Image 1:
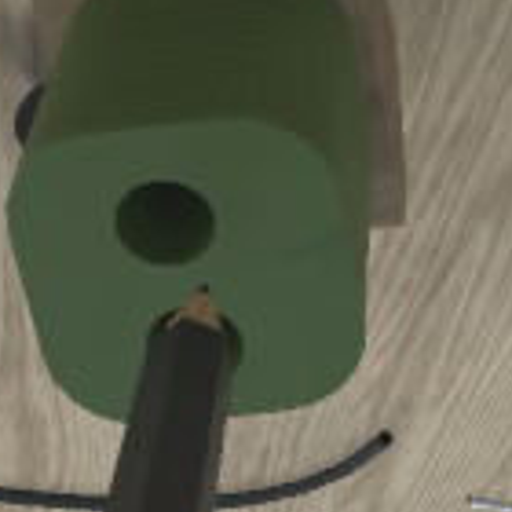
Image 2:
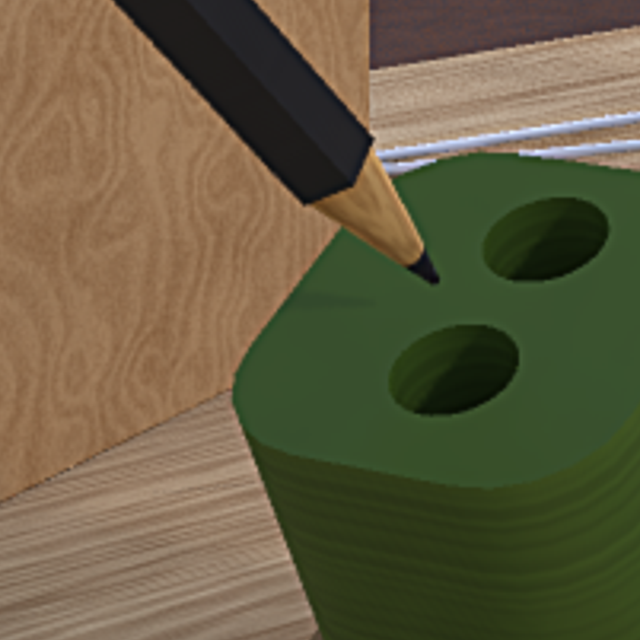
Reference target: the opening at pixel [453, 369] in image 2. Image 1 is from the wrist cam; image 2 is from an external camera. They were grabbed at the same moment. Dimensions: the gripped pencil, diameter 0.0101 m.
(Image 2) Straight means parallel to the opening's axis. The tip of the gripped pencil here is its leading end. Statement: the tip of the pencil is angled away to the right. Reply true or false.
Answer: true

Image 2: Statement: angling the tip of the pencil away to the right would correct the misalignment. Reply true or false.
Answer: false

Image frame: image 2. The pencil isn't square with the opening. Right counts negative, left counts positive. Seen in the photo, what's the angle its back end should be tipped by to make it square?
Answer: -16°

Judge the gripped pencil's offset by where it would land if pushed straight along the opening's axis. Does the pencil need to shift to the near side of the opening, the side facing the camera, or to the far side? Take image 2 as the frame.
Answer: near

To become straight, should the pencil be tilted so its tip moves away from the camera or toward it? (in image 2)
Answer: It should be tilted so its tip moves toward the camera.

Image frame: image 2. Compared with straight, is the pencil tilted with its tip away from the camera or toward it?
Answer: It's tilted with its tip away from the camera.
